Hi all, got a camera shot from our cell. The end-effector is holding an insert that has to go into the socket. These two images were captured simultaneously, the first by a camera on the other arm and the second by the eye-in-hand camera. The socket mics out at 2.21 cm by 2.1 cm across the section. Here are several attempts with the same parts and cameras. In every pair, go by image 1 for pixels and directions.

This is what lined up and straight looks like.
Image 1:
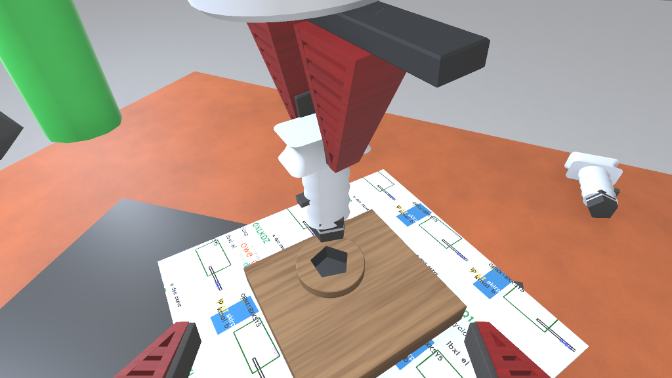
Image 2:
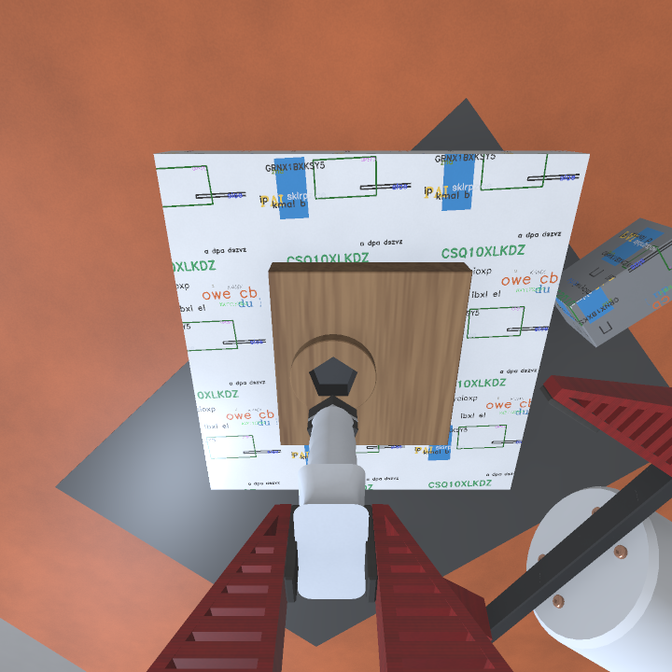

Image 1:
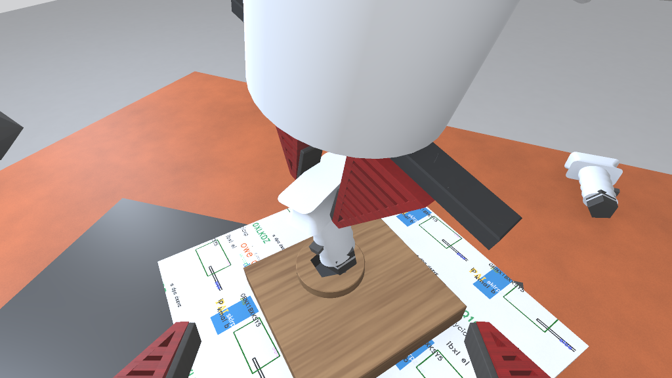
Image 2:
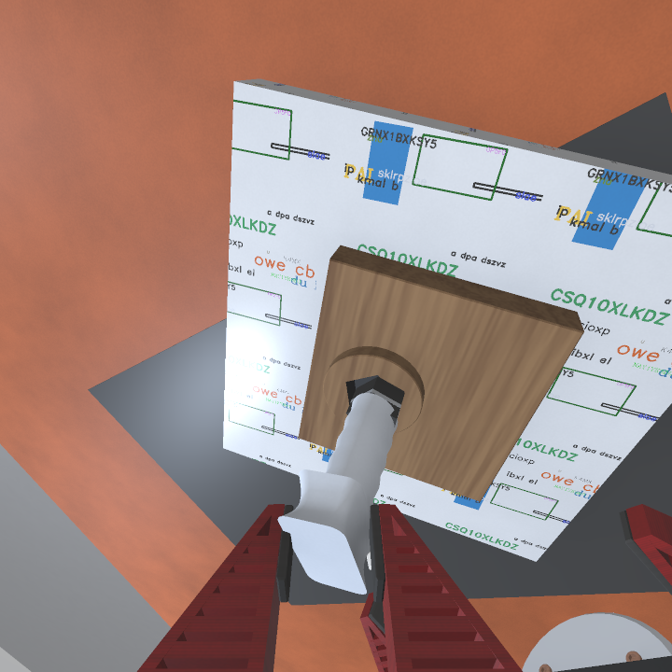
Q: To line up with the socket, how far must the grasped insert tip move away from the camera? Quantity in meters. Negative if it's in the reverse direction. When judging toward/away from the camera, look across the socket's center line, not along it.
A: +0.0010
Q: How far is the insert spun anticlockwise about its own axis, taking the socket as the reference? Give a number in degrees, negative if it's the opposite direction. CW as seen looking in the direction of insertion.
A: +21
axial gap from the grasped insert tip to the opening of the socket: 0.0015 m

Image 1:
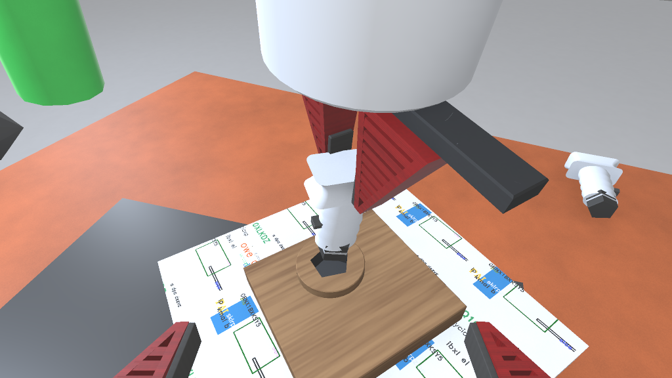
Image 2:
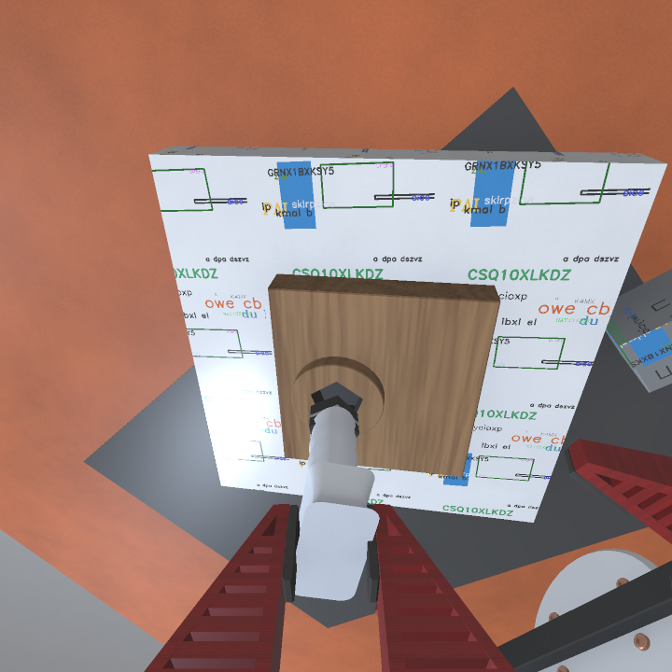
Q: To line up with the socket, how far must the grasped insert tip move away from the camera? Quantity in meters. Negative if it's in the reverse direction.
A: -0.0012
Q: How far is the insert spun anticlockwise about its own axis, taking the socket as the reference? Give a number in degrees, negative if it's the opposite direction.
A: -11
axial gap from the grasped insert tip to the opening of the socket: 0.0095 m

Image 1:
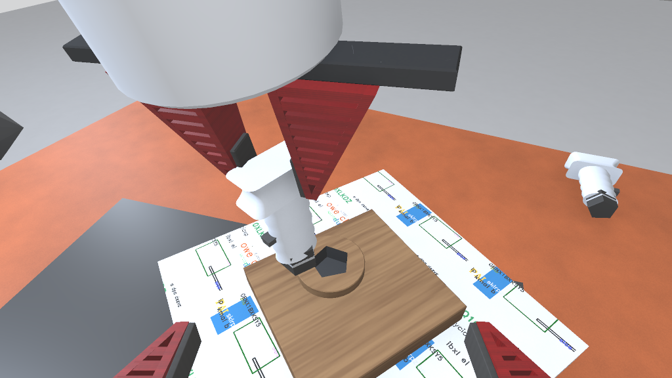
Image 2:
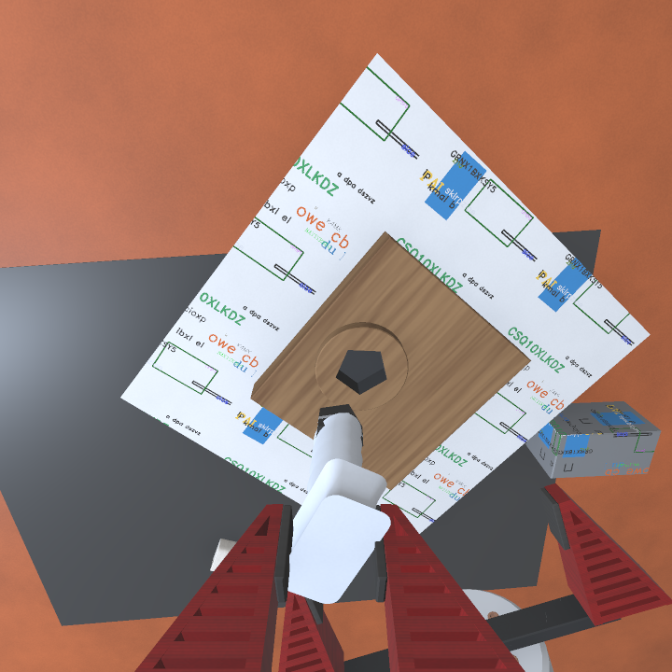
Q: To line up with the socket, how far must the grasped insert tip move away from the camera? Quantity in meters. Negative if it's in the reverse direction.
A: +0.0088
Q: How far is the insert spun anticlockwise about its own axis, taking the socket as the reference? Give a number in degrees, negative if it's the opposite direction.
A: +14
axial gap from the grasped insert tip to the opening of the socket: 0.0149 m

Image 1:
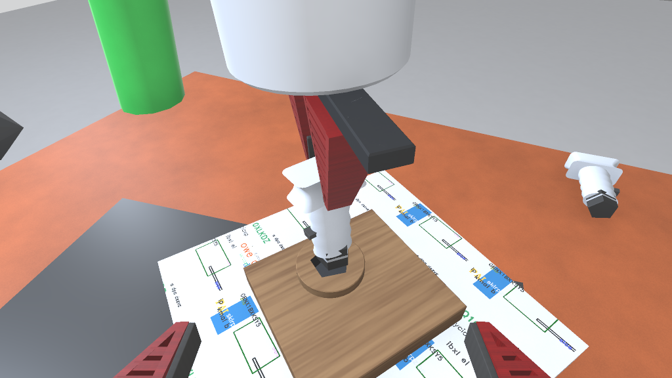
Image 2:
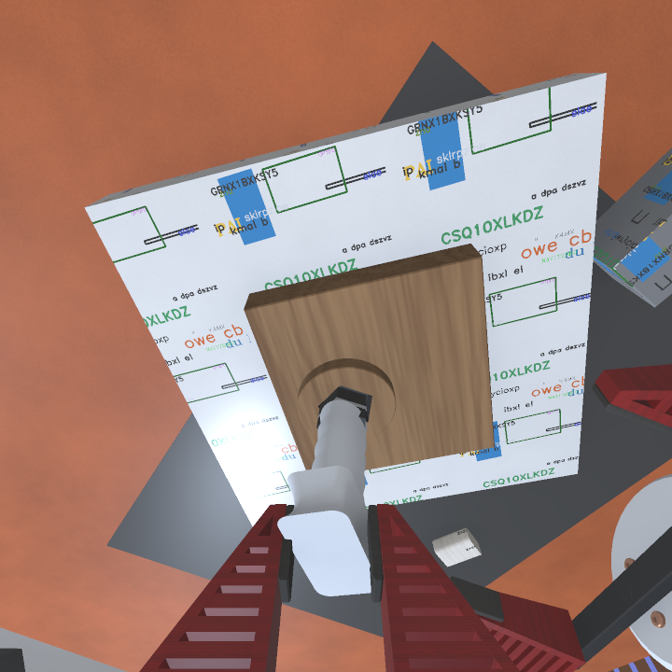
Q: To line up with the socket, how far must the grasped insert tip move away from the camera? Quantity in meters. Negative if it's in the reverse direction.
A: -0.0012
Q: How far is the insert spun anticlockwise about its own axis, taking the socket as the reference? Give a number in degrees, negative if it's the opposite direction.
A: +4
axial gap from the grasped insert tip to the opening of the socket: 0.0011 m
